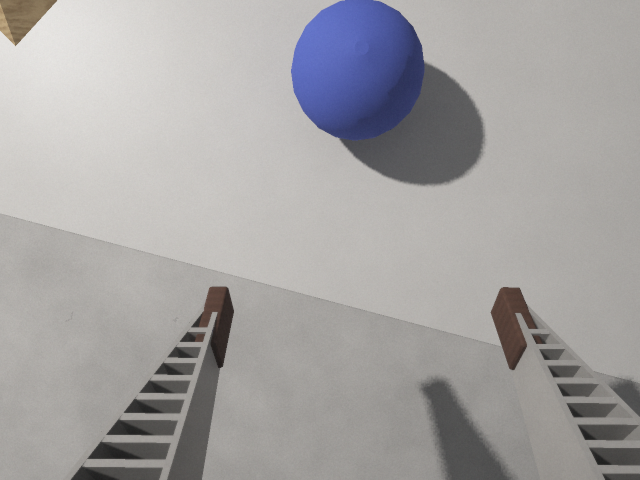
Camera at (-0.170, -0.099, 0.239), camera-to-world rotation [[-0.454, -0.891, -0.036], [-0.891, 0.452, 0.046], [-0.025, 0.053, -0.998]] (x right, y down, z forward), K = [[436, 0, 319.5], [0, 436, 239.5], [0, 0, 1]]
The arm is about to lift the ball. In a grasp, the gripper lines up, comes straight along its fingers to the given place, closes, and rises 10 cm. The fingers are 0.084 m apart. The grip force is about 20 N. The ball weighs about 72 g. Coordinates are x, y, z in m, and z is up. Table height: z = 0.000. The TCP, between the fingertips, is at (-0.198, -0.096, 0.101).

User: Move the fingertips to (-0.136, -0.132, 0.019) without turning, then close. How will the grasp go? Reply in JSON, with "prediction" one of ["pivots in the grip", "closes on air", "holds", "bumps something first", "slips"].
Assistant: {"prediction": "slips"}

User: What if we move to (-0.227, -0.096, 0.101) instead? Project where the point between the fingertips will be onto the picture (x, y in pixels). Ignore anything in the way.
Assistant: (403, 380)

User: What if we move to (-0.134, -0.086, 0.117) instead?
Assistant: (229, 120)

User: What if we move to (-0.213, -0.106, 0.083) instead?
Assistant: (400, 314)

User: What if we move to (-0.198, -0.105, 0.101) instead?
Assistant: (386, 287)
